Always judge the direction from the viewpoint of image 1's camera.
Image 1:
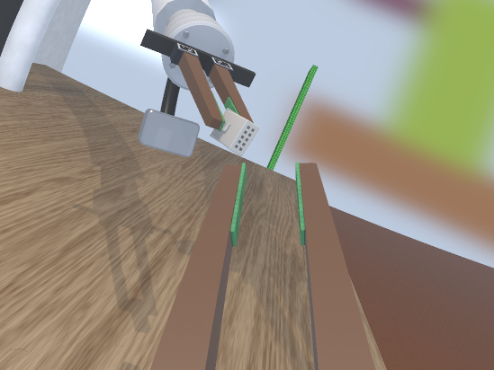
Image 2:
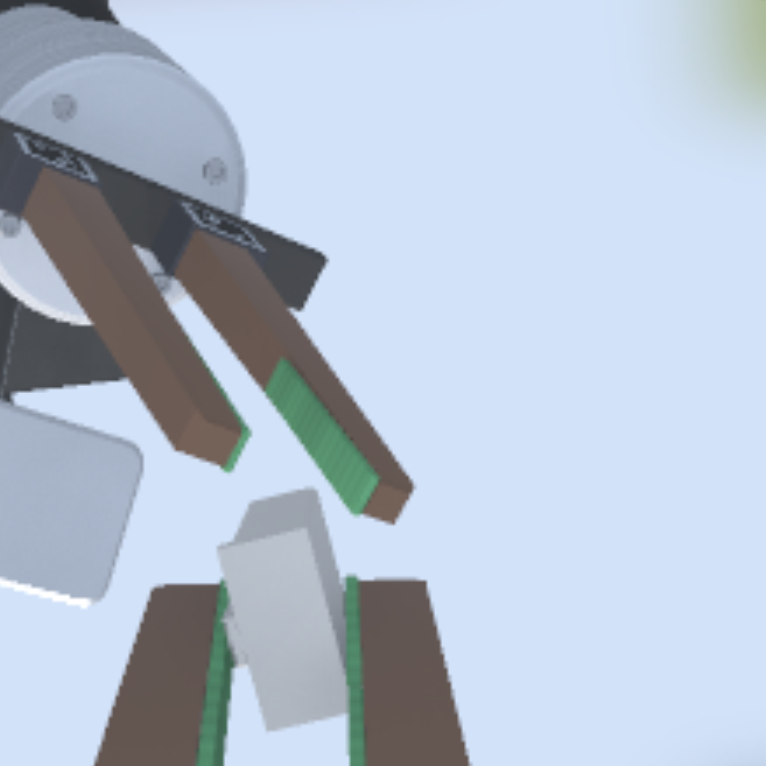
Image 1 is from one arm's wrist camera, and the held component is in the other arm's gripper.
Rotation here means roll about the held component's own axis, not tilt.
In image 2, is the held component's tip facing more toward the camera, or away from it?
Away

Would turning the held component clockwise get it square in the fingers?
No
